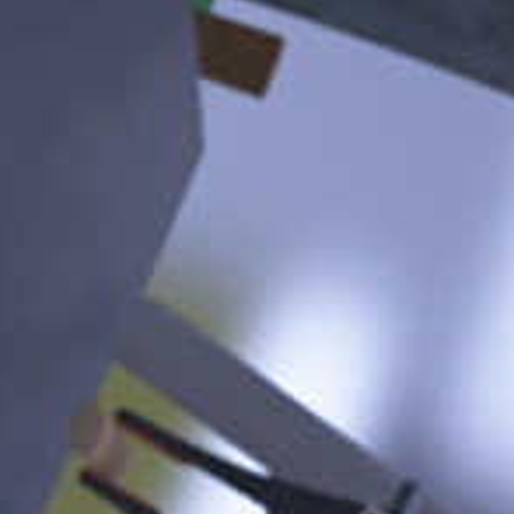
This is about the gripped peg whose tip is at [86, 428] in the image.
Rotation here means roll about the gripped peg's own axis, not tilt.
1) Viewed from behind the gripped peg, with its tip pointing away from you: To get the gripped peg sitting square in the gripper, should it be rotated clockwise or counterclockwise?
Counterclockwise
